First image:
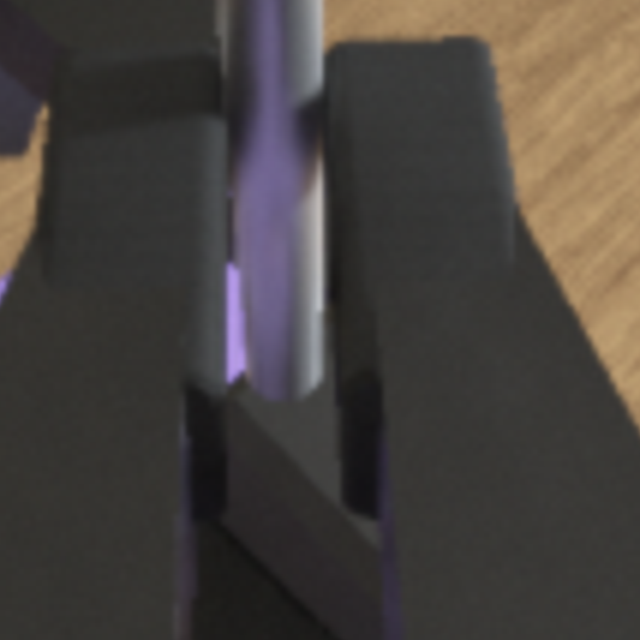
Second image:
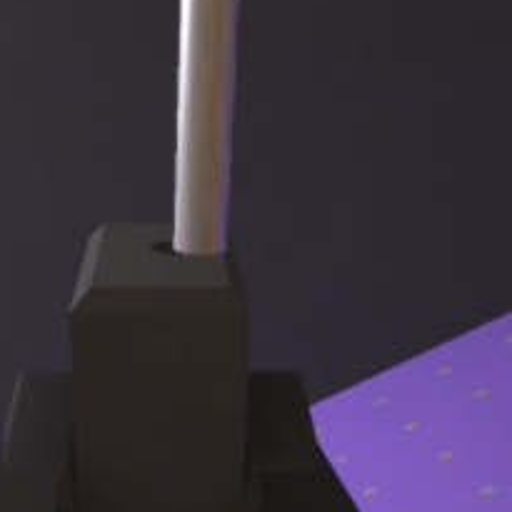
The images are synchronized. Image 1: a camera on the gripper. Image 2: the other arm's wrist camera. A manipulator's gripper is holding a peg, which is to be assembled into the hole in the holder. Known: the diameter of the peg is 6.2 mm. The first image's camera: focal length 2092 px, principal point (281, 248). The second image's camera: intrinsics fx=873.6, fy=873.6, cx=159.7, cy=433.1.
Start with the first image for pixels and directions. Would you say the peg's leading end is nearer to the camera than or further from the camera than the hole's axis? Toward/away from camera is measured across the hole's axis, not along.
Further

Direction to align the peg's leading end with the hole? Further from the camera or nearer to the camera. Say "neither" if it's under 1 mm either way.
Nearer

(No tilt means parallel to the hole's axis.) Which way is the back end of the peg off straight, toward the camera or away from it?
Toward the camera, by 2°.

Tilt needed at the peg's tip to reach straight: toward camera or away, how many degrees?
Toward, 2°

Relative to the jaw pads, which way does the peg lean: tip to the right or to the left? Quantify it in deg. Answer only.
0°

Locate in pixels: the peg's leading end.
(283, 366)

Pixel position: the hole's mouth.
(437, 504)

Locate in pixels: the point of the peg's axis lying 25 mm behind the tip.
(278, 227)

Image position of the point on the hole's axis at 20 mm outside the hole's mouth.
(451, 403)

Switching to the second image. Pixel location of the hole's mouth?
(176, 247)

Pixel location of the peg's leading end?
(199, 248)

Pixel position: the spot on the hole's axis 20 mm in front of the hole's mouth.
(177, 92)

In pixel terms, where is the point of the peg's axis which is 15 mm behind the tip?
(205, 115)

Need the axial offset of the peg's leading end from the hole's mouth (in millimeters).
4.2 mm

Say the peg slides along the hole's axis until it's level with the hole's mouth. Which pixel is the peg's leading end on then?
(199, 282)

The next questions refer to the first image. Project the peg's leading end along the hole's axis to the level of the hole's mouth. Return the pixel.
(283, 388)
